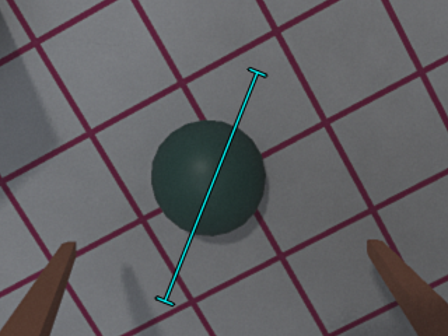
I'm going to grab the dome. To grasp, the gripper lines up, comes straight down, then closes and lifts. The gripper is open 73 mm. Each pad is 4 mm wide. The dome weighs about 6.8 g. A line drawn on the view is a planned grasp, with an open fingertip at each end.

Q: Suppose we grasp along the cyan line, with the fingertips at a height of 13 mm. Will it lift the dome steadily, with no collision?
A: No.
